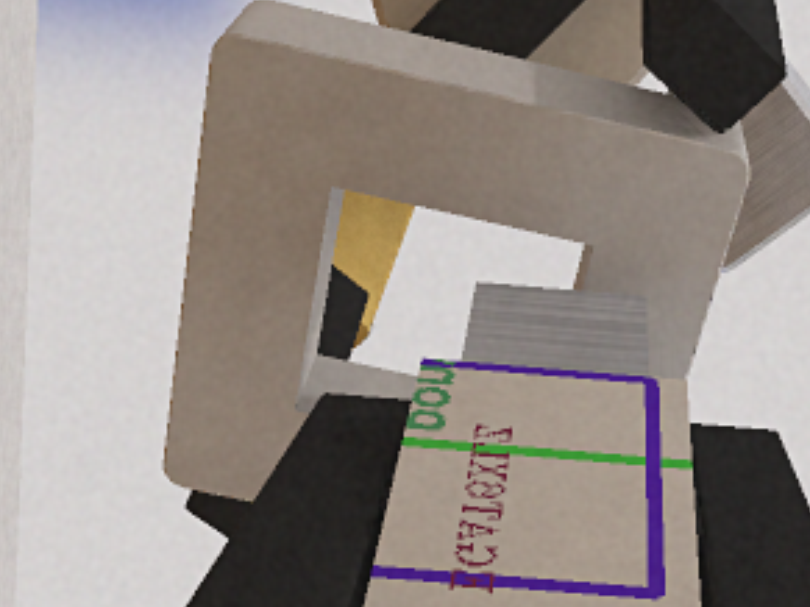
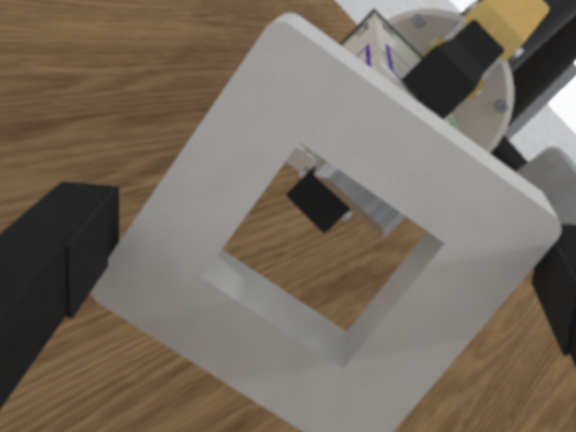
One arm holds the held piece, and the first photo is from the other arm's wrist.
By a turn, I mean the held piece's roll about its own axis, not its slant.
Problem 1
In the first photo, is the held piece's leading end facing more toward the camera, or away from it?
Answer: Toward

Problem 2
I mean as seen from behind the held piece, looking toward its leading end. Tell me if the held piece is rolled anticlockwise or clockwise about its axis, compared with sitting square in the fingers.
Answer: Clockwise

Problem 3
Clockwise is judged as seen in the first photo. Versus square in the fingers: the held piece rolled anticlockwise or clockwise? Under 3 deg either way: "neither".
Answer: Anticlockwise

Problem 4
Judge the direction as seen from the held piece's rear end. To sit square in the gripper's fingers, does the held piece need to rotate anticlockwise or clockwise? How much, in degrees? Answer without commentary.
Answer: 31 deg anticlockwise

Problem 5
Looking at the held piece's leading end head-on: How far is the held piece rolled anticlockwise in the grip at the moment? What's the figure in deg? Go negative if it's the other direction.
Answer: 31
